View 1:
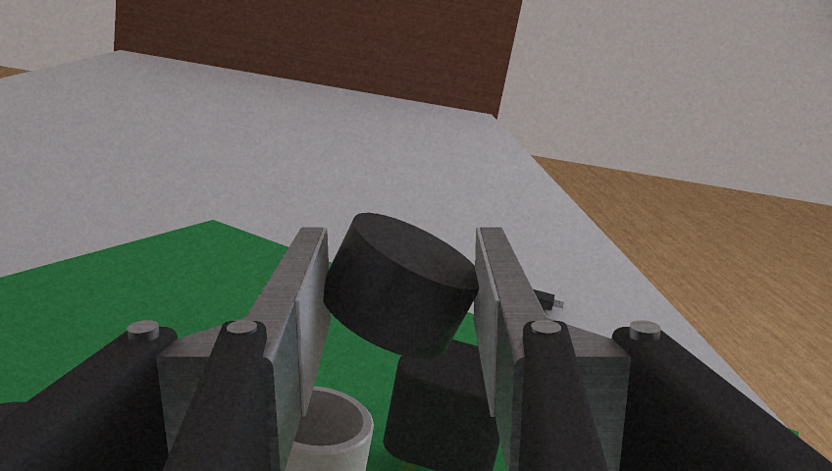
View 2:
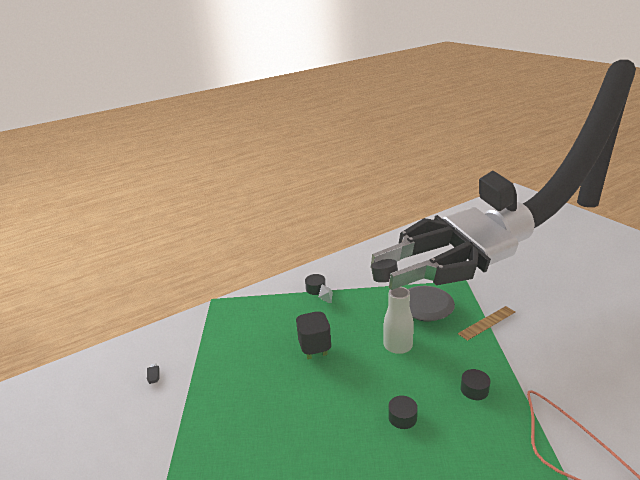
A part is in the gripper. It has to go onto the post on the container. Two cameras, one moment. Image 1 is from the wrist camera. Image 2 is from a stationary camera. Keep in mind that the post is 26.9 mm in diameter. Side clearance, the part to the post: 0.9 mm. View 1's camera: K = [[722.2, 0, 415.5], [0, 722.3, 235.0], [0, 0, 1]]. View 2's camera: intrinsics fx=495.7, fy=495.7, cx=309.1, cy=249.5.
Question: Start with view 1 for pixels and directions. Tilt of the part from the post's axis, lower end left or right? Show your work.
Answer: Lower end at (384, 316)
10 mm back along its center line: (402, 280)
If it were straight, that would be at (391, 277)
The difference has a component of 12.0 px right
At about 4.34 px/mm, that's 12.0 / 4.34 = 2.8 mm
Its back end leans asin(2.8 / 10) = 16° that way, so its lower end points left
Final answer: left
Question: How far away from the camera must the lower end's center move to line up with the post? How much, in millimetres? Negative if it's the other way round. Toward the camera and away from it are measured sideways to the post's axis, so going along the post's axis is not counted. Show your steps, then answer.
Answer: View 1: lower end at (384, 316), post at (315, 416)
View 2: lower end at (386, 277), post at (399, 292)
Let g be the gap along the axis, d the offset away from view 1's camera, and s the offset to the right in view 1
s ≈ 11.8 mm
In view 1 it looks 24.3 mm out along the axis: 0.84 g + 0.54 d - 0.02 s = 24.3
In view 2 it looks 18.3 mm out along the axis: 0.8 g - 0.36 d + 0.47 s = 18.3
Solving: g = 21.4 mm, d = 12.1 mm
Final answer: -12.1
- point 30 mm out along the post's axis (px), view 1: (334, 295)
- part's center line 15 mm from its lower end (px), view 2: (384, 266)
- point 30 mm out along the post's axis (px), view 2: (399, 273)
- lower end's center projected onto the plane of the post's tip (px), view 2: (386, 291)
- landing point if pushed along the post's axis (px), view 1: (369, 395)
